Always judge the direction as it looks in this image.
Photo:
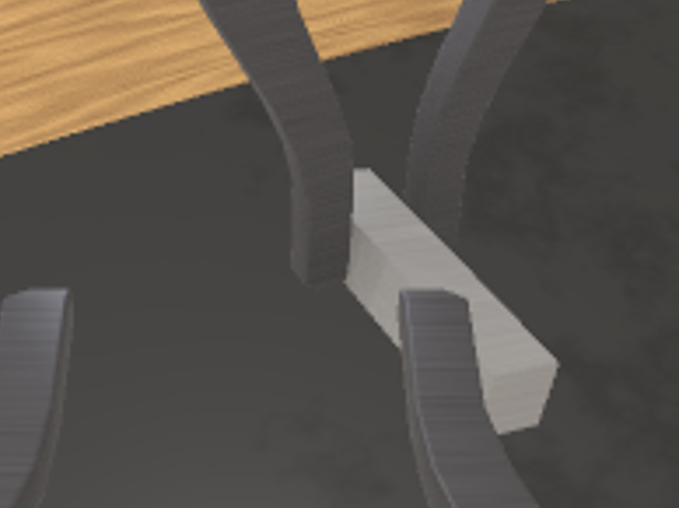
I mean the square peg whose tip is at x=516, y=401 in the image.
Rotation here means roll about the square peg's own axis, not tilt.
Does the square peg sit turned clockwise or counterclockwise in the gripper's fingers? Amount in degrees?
Clockwise, 8°

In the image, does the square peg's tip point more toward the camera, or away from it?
Toward
